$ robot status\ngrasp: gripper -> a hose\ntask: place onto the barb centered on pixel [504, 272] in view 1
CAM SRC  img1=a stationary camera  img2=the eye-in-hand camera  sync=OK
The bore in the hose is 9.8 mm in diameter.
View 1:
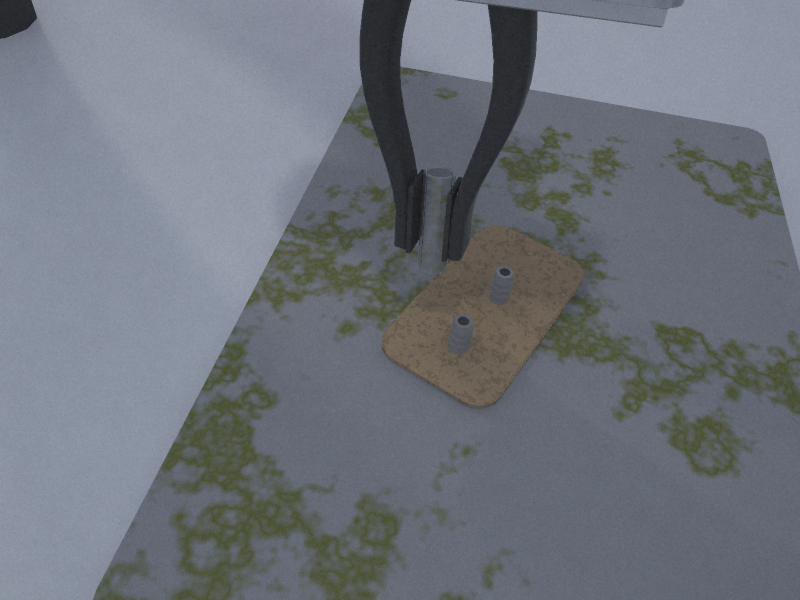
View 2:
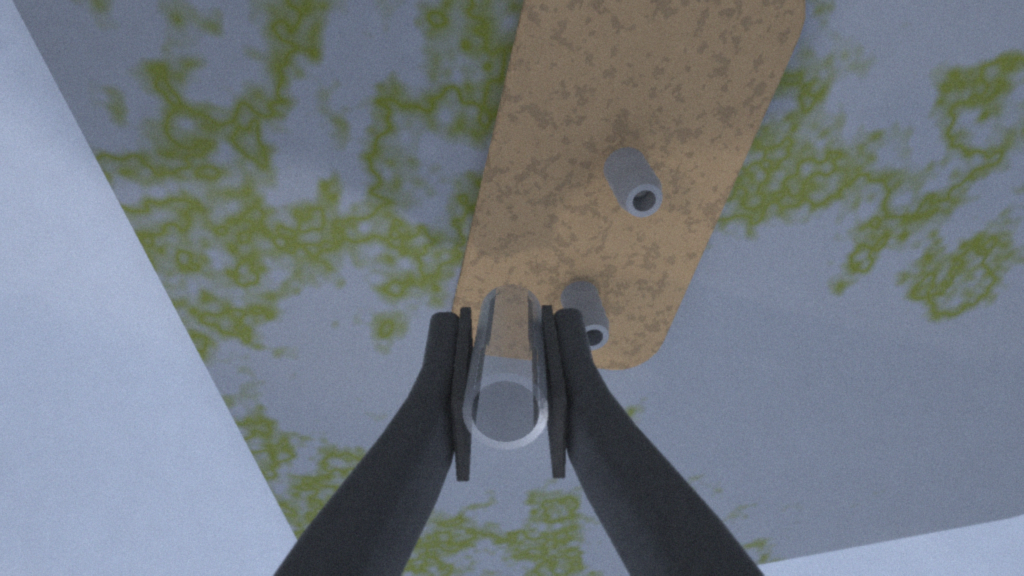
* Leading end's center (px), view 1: (432, 268)
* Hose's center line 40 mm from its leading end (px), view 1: (439, 175)
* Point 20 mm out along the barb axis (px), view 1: (513, 238)
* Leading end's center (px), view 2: (510, 313)
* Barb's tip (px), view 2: (644, 200)
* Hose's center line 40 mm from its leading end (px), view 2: (505, 407)
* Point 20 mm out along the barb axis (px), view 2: (674, 253)
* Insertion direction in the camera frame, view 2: [-0.11, -0.56, 0.82]
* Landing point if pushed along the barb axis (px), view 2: (506, 289)
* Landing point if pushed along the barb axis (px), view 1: (430, 282)
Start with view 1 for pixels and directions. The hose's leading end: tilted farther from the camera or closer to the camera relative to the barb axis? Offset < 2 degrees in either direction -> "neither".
Closer
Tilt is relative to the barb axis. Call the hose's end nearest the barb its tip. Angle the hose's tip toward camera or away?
away
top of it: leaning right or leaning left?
left
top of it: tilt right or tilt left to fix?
right
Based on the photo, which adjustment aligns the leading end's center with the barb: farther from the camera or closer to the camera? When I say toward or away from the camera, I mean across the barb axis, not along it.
Farther
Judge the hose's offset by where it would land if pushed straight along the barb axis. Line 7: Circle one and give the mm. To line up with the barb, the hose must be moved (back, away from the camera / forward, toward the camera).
Back, away from the camera, 14.7 mm
